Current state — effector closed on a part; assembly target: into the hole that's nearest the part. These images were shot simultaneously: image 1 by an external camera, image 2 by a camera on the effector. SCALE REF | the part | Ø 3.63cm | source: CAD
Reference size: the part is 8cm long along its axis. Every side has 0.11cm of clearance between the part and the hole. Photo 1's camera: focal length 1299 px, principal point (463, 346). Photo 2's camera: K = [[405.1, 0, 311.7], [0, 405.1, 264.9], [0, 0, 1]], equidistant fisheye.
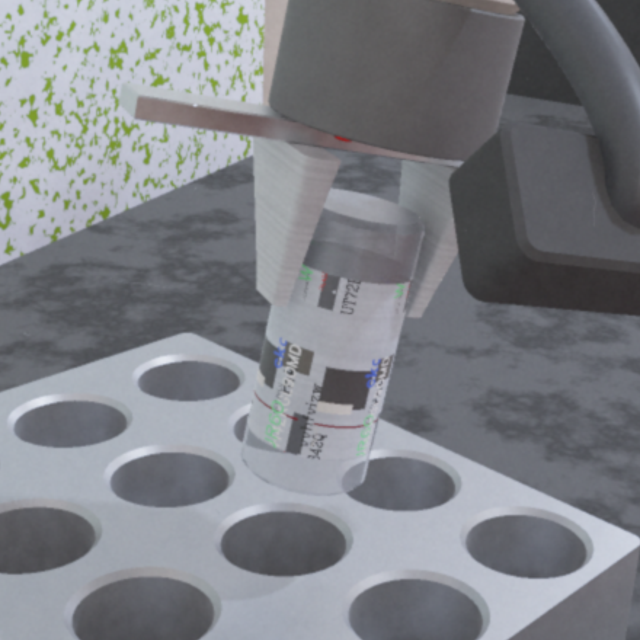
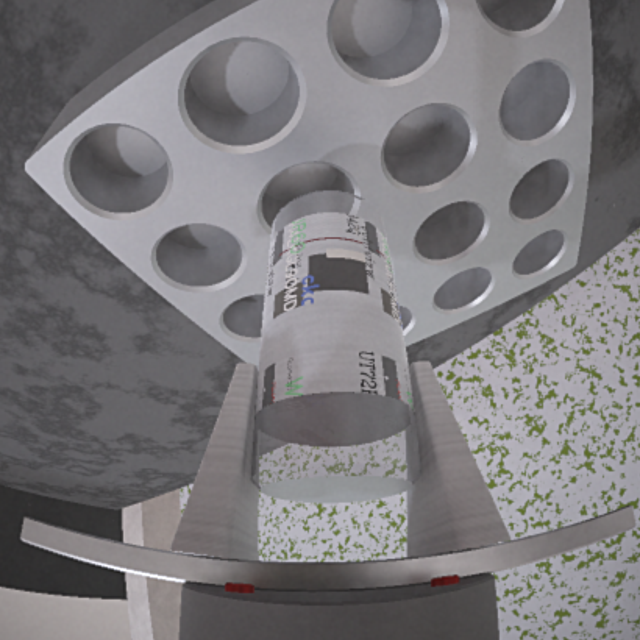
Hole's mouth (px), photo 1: (284, 537)
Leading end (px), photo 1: (302, 469)
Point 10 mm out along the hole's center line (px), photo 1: (285, 509)
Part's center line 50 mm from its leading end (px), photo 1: (338, 308)
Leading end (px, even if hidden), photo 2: (328, 231)
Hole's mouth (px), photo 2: (309, 206)
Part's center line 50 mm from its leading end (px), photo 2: (333, 371)
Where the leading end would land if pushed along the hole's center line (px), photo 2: (310, 178)
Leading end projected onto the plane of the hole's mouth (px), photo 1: (298, 561)
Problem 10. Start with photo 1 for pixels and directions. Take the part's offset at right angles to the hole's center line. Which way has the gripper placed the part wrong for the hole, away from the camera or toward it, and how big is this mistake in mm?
Toward the camera, 13 mm.
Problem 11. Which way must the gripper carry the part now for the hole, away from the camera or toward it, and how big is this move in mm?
Away from the camera, 13 mm.
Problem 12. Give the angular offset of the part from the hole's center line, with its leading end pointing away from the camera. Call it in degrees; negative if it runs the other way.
-5
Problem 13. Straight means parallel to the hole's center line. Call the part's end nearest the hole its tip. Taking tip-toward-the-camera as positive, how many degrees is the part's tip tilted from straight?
5 degrees
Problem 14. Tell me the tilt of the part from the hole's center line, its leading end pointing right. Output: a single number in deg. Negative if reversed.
-10
